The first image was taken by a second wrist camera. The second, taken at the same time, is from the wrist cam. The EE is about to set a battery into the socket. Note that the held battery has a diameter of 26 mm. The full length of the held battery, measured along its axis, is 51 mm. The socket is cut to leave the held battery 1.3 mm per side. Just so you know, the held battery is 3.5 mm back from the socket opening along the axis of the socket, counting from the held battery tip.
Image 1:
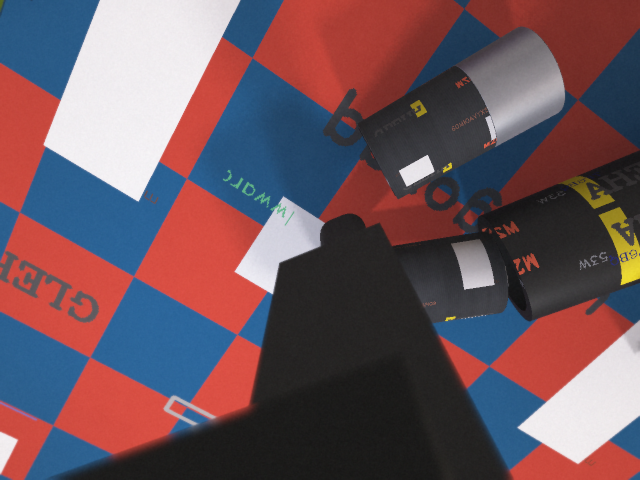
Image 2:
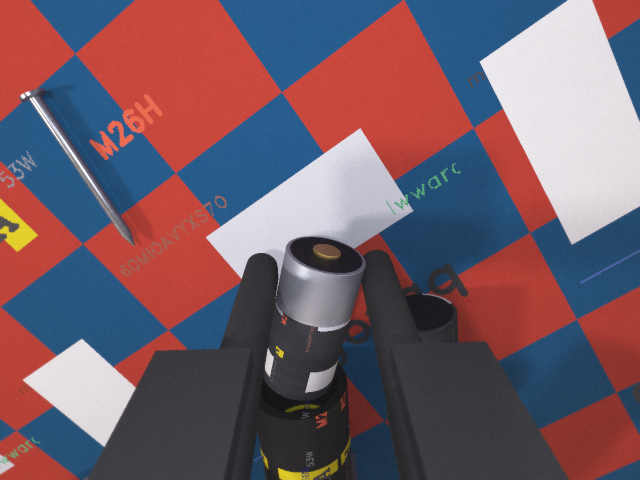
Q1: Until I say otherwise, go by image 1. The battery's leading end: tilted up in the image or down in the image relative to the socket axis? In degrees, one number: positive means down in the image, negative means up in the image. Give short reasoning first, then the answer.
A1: Leading end at (491, 271)
20 mm back along its center line: (427, 281)
If it were straight, that would be at (430, 294)
The difference has a component of 13.2 px up in the image
At about 3.18 px/mm, that's 13.2 / 3.18 = 4.2 mm
Its tail end leans asin(4.2 / 20) = 12° that way, so its leading end points down in the image
Answer: +12
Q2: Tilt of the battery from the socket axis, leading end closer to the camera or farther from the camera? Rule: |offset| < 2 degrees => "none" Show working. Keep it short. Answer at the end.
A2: If it were straight, the battery would be seen about 81° from end-on
It's seen about 71° from end-on
Its tail end leans 81 - 71 = 10° closer to the camera, so its leading end points farther from the camera
Answer: Farther
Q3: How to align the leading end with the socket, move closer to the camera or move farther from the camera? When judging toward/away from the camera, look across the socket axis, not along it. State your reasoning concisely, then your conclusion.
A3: Image 1: leading end at (491, 271), socket at (502, 267)
Image 2: leading end at (297, 373), socket at (299, 382)
Let g be the gap along the axis, d the offset away from image 1's camera, and s the offset downward in image 1
s ≈ 0.0 mm
In image 1 it looks 3.6 mm out along the axis: 0.98 g + 0.18 d = 3.6
In image 2 it looks 3.3 mm out along the axis: 0.76 g + 0.59 d - 0.27 s = 3.3
Solving: g = 3.5 mm, d = 1.1 mm
Answer: Closer
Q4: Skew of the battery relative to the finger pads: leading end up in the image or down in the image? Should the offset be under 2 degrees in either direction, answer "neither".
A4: Down
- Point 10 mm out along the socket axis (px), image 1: (471, 279)
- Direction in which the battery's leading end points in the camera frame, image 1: [0.99, -0.16, -0.05]
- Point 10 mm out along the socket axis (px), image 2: (296, 360)
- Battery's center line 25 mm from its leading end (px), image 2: (310, 317)
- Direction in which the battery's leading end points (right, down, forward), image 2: [-0.21, 0.89, 0.40]
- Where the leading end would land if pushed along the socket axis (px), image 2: (298, 381)
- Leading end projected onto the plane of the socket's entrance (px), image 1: (502, 267)
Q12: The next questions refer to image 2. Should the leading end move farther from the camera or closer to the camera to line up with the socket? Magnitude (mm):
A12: 0.9 mm closer
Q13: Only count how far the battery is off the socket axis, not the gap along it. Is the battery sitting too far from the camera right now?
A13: Yes
